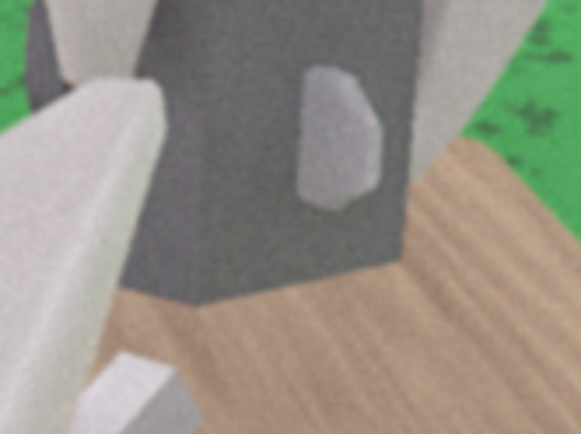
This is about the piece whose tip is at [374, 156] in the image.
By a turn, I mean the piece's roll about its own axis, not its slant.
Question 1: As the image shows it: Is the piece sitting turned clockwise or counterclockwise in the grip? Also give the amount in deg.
20° counterclockwise
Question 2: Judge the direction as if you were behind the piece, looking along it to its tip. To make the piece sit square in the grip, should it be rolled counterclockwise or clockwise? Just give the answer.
Counterclockwise
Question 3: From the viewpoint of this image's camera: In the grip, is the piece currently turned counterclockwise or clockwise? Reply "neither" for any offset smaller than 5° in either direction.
Counterclockwise
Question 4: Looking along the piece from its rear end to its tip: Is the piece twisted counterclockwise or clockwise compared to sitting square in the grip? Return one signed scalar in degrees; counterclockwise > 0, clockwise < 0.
-20
